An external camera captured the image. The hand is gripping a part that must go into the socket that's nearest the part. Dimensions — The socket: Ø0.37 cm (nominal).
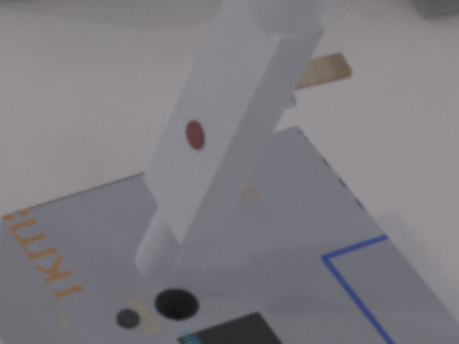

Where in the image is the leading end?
(154, 263)

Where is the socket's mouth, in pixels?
(176, 304)

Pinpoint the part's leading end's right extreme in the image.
(174, 268)

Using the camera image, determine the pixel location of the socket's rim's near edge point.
(175, 319)

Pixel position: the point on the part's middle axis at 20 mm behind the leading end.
(222, 121)

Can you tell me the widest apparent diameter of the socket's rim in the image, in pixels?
44

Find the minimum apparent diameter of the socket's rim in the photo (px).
31

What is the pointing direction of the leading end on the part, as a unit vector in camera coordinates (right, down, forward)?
[-0.24, 0.53, 0.81]

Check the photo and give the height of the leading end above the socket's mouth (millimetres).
3.4

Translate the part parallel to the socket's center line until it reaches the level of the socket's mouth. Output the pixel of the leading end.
(151, 291)

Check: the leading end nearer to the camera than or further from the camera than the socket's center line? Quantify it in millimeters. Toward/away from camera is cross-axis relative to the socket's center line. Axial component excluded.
1.2 mm further

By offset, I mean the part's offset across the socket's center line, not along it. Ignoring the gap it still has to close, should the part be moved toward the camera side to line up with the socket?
Yes

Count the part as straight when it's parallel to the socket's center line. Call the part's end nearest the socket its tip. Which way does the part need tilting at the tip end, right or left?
Right

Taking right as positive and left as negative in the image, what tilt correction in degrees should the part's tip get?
11.8°

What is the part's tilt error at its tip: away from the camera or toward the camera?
The tip is off by 8.5° away from the camera.

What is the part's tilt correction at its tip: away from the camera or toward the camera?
The tip needs 8.5° toward the camera.
